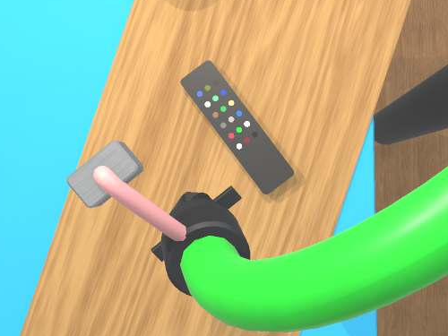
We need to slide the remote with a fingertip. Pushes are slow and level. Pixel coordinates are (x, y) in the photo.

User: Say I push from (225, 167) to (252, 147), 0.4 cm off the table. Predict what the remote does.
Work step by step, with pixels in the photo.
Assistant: In the photo, it goes mostly right.
The center of mass is at (237, 127).
The push's line passes below the center of mass.
Pushing right, below the center of mass, turns it counterclockwise.
Answer: It slides, and turns counterclockwise by about 20° (seen from above).
